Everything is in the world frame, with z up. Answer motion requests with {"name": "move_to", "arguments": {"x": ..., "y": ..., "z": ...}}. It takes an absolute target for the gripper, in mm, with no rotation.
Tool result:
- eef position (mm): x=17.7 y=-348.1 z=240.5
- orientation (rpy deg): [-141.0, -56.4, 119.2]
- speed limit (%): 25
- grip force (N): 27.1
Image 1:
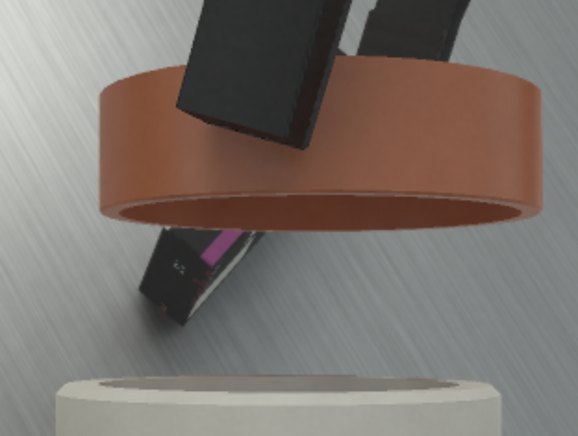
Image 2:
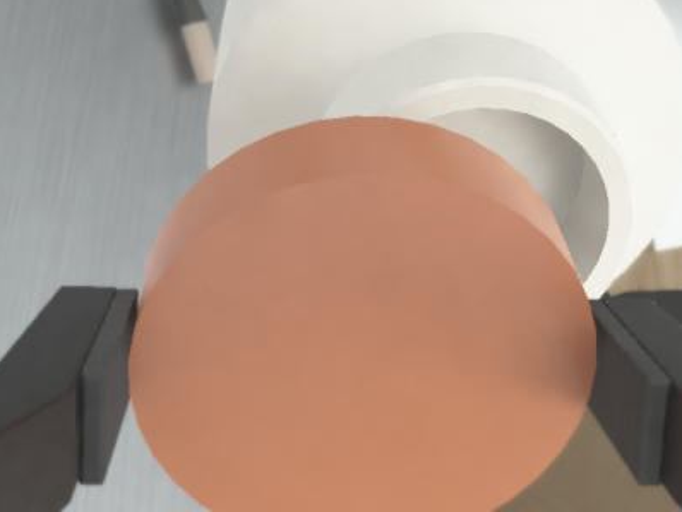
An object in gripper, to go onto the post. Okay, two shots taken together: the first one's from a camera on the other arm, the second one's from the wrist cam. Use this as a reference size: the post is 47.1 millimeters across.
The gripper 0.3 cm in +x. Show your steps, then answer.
Now at x=17.7 y=-348.1 z=240.5
Move by x=3.0 y=0.0 z=0.0
x: 17.7 + 3.0 = 20.7
y: -348.1 + 0.0 = -348.1
z: 240.5 + 0.0 = 240.5
Final answer: {"name": "move_to", "arguments": {"x": 20.7, "y": -348.1, "z": 240.5}}
